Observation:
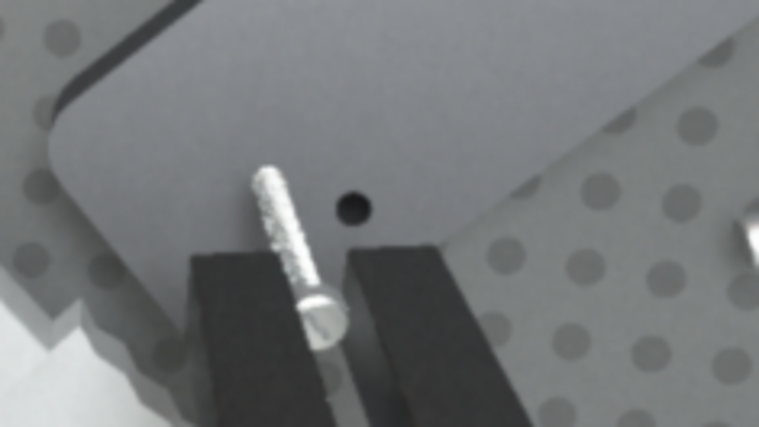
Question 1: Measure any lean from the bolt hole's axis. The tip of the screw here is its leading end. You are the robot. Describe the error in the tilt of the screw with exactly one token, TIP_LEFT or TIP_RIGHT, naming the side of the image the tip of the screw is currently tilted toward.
TIP_LEFT

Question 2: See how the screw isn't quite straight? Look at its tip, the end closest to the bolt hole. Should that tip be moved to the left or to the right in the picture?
Right

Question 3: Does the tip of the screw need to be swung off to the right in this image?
Yes.

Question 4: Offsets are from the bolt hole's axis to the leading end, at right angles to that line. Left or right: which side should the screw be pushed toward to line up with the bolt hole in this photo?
right

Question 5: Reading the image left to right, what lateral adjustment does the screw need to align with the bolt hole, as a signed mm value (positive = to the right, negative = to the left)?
+9 mm

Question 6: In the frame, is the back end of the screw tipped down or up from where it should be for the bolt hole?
down

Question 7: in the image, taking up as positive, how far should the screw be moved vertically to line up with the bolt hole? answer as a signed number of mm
-4 mm

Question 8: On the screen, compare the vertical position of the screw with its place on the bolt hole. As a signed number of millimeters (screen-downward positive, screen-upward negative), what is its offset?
-4 mm

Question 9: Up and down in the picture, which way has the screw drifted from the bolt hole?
Up
